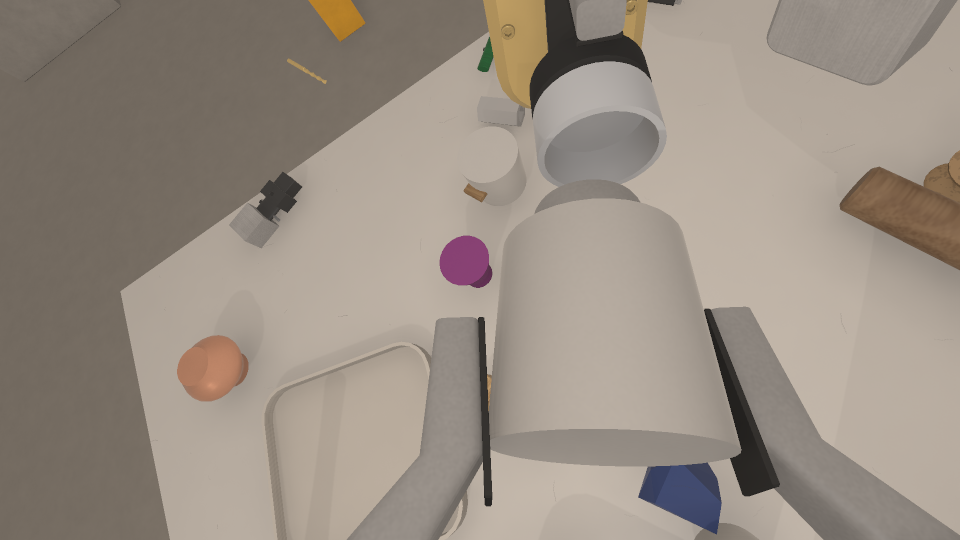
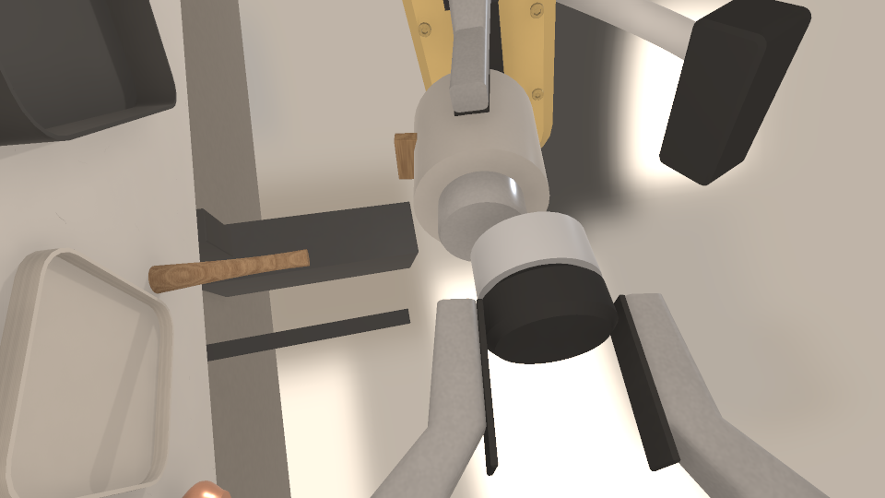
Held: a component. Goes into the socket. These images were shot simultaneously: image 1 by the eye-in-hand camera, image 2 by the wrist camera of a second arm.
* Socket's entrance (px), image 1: (600, 153)
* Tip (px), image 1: (586, 213)
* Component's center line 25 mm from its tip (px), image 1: (593, 309)
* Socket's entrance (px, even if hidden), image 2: (527, 250)
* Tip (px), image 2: (483, 234)
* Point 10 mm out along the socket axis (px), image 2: (518, 219)
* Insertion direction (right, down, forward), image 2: [0.09, 0.80, -0.60]
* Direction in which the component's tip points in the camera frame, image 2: [0.00, 0.75, -0.66]
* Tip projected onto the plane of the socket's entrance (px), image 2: (489, 263)
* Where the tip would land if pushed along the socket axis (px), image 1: (580, 180)
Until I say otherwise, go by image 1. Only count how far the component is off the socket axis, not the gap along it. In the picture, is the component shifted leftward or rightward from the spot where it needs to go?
It's shifted leftward.
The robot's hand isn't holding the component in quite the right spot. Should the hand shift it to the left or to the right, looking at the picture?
It should shift it to the right.
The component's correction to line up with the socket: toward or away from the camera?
Toward
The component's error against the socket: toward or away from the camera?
Away
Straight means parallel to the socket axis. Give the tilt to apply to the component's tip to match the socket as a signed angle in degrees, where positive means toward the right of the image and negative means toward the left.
-4°
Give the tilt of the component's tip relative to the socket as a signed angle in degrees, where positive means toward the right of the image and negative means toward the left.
+4°
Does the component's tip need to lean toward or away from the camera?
It needs to lean toward the camera.
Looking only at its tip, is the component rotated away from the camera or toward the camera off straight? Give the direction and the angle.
Away from the camera, 6°
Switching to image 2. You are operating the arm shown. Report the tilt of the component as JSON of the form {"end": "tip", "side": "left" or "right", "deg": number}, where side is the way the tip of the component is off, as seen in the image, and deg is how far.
{"end": "tip", "side": "left", "deg": 4}
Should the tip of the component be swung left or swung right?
It should be swung right.
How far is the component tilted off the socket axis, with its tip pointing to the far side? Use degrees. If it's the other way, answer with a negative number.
-6
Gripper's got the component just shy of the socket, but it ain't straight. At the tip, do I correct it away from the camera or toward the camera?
Away
